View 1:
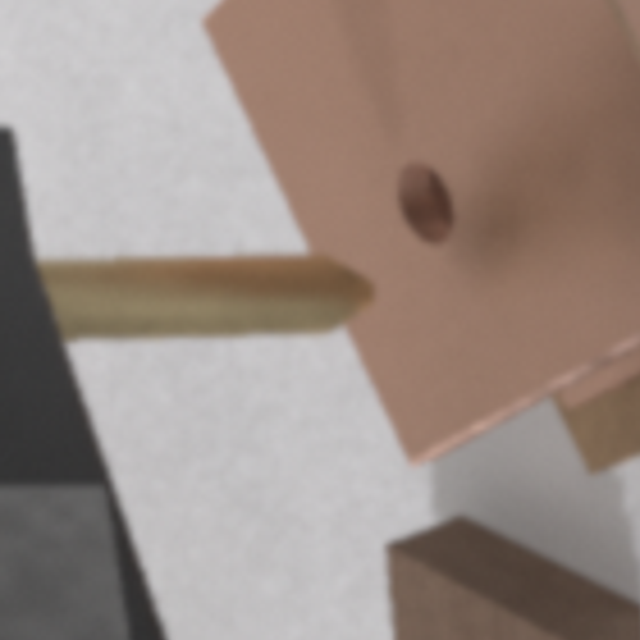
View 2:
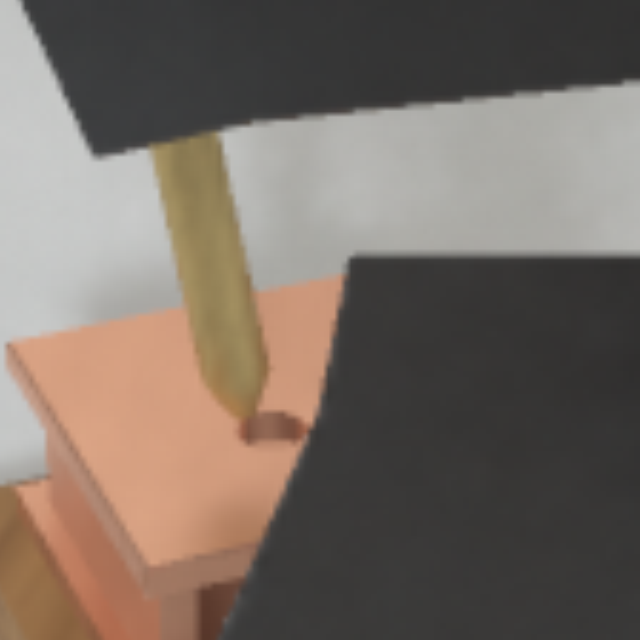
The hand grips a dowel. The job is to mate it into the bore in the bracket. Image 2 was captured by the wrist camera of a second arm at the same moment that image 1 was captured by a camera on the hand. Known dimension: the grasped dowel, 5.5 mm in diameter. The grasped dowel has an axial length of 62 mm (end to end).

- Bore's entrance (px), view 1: (425, 203)
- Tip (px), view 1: (369, 292)
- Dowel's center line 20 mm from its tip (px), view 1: (87, 299)
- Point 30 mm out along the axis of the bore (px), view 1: (45, 322)
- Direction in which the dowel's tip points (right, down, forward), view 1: [0.98, 0.00, 0.21]
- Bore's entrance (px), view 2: (272, 430)
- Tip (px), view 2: (244, 414)
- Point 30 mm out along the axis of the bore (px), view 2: (265, 96)
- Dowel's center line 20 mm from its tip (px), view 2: (191, 172)
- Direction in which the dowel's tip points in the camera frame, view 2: [0.17, 0.94, 0.29]
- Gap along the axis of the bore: 4.7 mm
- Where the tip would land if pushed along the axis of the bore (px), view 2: (246, 464)
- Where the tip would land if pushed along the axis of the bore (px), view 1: (424, 275)
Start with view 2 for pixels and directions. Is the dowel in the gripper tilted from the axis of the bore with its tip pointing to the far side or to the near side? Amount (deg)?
Near side, 14°
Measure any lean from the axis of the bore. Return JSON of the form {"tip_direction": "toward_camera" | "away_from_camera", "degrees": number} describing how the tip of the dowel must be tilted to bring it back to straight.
{"tip_direction": "away_from_camera", "degrees": 14}
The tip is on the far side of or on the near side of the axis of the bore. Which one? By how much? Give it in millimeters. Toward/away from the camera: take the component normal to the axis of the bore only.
Near side, 5.0 mm
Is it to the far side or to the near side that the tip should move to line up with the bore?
Far side
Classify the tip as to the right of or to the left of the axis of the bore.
Left
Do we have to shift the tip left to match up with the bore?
No
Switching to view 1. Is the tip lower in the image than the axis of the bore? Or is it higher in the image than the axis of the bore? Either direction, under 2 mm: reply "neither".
Lower
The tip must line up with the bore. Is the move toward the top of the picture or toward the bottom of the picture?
Up
